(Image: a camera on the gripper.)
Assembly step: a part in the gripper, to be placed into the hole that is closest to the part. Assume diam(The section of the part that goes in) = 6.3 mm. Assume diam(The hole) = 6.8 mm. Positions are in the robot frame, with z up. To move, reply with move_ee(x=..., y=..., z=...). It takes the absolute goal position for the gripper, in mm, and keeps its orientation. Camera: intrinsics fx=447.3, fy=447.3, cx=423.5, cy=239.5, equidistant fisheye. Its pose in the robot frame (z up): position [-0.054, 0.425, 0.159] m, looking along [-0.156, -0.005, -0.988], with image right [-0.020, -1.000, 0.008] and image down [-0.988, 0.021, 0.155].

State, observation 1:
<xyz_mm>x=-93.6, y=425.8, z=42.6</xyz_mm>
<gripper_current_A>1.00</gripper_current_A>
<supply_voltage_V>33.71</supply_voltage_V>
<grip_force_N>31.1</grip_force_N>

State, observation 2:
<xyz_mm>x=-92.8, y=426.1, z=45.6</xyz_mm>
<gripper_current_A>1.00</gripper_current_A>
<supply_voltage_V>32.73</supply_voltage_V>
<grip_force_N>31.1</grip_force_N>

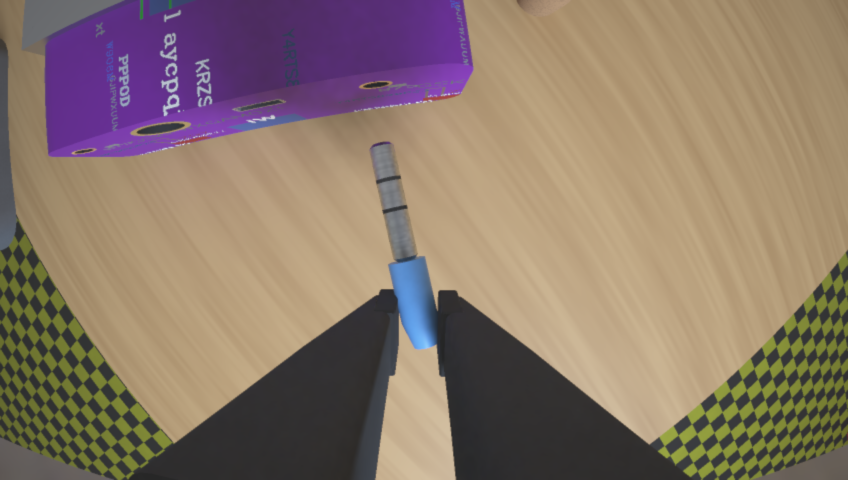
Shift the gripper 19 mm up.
move_ee(x=-92.8, y=426.1, z=64.6)
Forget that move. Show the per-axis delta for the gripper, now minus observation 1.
x=0.8, y=0.3, z=3.0
